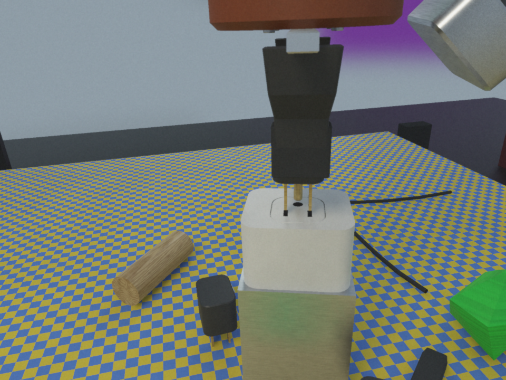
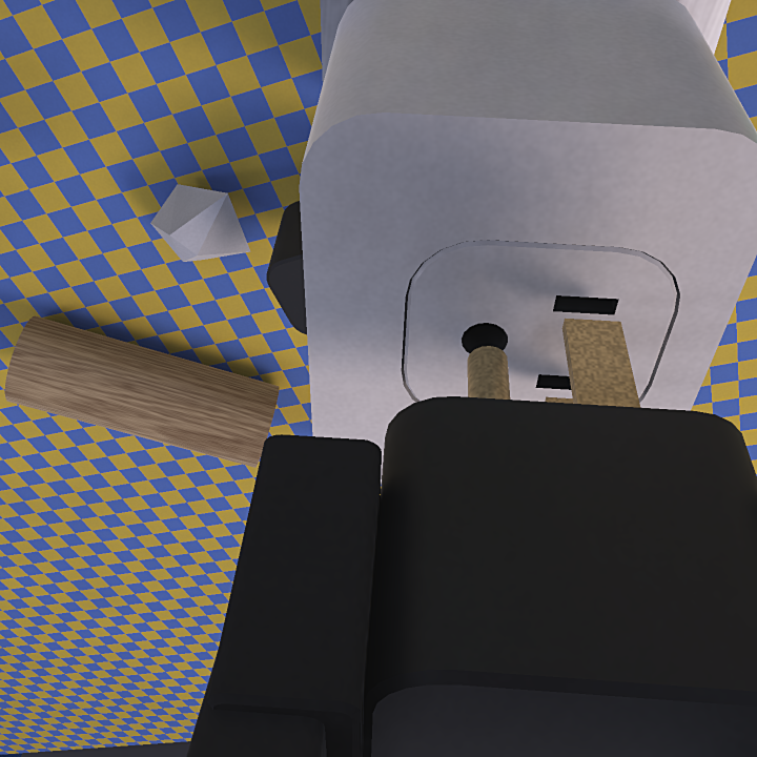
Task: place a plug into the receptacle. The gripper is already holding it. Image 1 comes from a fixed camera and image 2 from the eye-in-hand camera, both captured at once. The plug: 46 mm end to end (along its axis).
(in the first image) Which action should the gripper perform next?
It's lined up and straight, so guide it straight in.
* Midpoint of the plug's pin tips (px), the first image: (297, 204)
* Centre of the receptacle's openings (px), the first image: (297, 209)
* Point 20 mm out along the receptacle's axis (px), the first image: (298, 174)
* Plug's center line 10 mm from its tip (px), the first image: (298, 186)
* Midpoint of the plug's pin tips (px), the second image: (536, 360)
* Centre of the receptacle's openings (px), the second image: (532, 343)
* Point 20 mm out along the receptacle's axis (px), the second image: (546, 471)
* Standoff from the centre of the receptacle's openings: 3.1 mm
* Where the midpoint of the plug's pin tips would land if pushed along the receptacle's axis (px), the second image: (534, 343)
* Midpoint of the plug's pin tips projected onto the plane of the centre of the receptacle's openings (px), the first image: (297, 209)

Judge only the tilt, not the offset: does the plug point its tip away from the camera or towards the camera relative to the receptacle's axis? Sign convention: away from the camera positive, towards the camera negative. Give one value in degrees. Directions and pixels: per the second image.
0
